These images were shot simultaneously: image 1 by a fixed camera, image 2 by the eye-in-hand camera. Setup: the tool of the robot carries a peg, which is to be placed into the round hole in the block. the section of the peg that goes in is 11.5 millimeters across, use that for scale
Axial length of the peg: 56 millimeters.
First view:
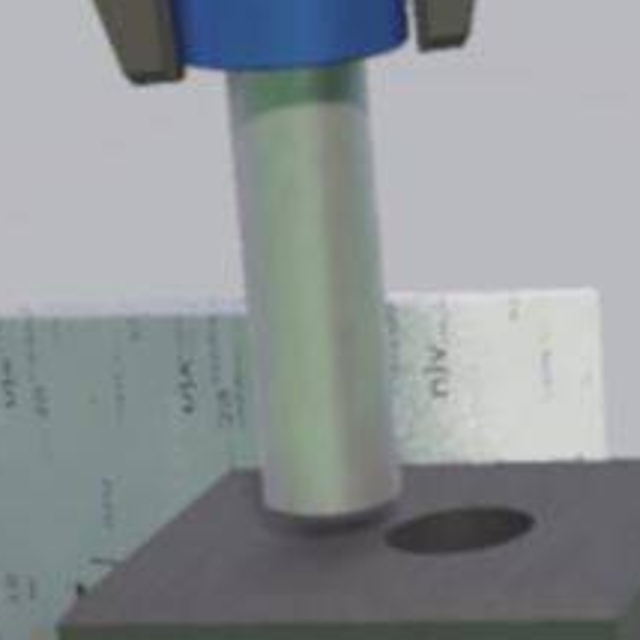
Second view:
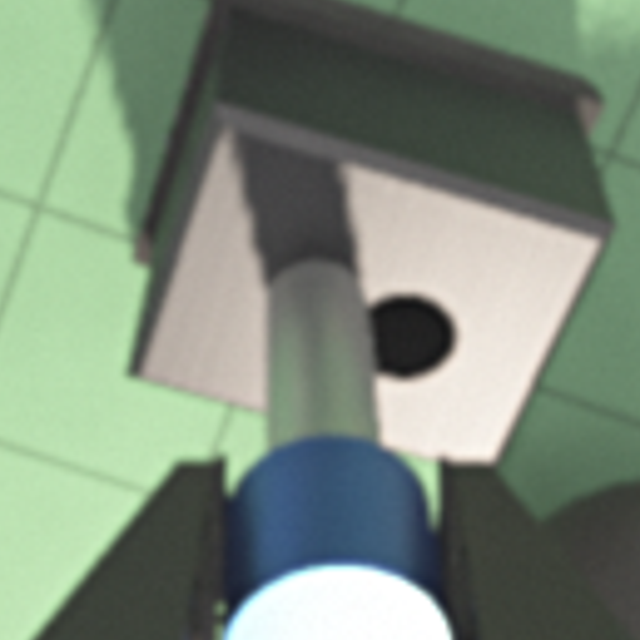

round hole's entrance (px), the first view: [459, 530]
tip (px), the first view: [333, 505]
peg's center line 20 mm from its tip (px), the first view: [313, 270]
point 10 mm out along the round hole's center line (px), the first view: [445, 413]
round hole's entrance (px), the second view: [405, 337]
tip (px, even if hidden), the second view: [315, 301]
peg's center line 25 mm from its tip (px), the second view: [323, 431]
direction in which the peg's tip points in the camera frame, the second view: [-0.04, -0.48, 0.87]
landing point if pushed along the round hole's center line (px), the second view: [316, 293]
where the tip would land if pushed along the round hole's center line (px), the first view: [336, 523]

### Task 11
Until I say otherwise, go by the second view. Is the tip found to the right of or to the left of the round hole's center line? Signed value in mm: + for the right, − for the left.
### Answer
-10.1

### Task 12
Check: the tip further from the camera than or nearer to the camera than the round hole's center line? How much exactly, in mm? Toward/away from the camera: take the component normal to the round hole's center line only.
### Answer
6.2 mm nearer

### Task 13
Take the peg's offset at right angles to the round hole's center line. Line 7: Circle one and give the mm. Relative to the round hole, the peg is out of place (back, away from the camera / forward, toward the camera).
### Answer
Forward, toward the camera, 6.2 mm

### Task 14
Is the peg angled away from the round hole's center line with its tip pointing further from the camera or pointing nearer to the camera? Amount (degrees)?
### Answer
1 degree further

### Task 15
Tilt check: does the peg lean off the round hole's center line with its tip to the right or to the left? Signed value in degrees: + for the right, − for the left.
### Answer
-3

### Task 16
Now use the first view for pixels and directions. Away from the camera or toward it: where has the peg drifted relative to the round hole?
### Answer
Away from it
